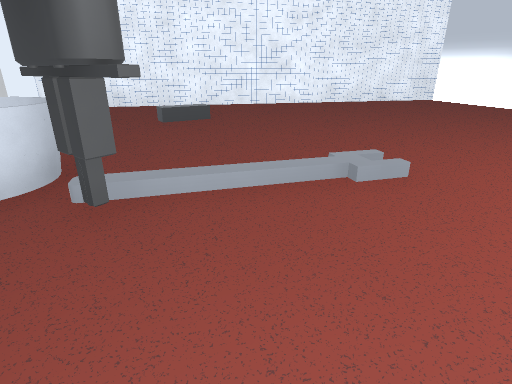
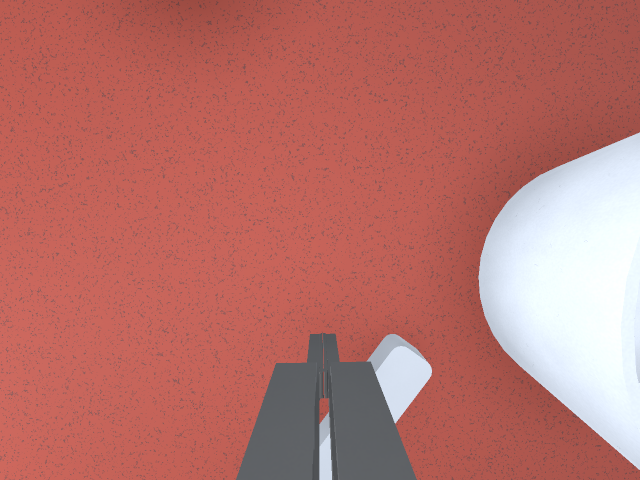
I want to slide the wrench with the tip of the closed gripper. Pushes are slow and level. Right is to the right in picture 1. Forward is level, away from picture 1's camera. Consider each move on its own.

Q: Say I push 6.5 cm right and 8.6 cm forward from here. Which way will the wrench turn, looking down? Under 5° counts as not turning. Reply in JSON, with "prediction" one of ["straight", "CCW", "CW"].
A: {"prediction": "CW"}

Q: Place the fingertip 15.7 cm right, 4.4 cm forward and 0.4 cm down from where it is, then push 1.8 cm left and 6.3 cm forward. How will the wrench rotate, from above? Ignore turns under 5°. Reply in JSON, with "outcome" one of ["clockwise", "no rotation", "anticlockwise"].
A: {"outcome": "anticlockwise"}

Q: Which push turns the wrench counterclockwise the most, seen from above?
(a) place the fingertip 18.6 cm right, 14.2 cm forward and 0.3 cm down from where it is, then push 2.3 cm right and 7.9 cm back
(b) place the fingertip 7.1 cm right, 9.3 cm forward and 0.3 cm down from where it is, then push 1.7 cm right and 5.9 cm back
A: (b)

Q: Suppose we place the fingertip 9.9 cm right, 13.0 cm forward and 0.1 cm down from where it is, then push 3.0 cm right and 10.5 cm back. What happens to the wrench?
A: It slides, and turns counterclockwise by about 25° (seen from above).

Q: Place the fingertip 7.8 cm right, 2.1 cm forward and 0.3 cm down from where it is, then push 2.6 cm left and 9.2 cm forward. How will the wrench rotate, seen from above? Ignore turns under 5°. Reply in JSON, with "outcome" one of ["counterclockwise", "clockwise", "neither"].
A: {"outcome": "clockwise"}

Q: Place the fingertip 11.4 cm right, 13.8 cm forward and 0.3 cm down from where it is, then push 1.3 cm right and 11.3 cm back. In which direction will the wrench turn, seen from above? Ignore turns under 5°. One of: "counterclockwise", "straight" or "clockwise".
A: clockwise

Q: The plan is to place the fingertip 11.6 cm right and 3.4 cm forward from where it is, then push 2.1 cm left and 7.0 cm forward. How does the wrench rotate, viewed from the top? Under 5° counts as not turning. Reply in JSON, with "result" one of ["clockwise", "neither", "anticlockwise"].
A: {"result": "clockwise"}

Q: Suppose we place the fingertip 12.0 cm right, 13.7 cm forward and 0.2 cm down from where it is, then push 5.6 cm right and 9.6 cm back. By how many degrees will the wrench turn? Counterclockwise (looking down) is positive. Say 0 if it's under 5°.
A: -24
